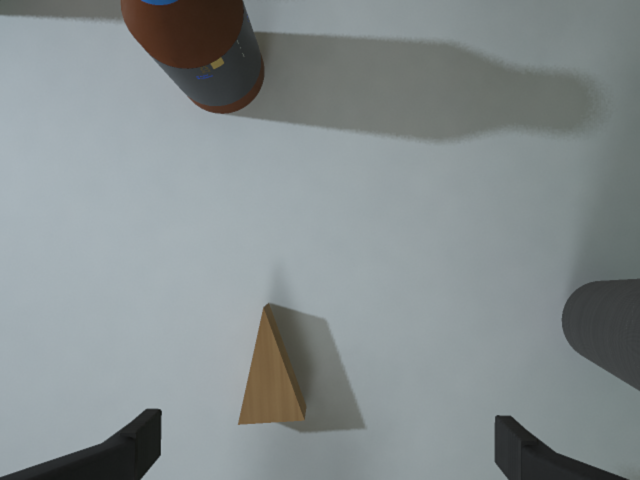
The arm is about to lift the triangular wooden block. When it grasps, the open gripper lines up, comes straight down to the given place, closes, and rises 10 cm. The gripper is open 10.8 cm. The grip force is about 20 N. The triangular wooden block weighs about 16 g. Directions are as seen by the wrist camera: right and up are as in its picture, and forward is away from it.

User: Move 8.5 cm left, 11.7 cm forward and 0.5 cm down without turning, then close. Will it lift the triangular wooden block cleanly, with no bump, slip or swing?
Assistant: No

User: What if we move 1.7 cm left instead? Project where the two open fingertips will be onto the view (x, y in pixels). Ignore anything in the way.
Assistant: (108, 432) and (440, 439)

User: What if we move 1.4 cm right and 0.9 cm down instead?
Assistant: (204, 460) and (537, 467)

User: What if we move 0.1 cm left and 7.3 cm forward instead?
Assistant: (211, 369) and (433, 372)
